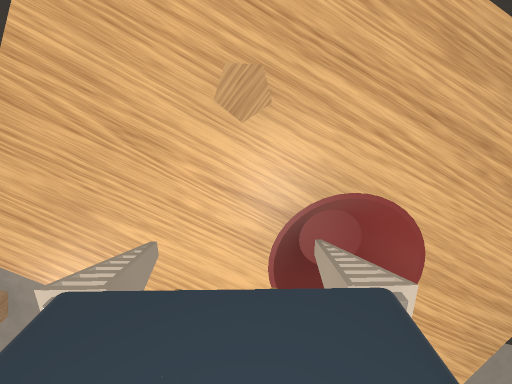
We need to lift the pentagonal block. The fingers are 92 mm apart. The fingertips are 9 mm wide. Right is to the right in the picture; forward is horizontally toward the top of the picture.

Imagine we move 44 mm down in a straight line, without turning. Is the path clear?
No
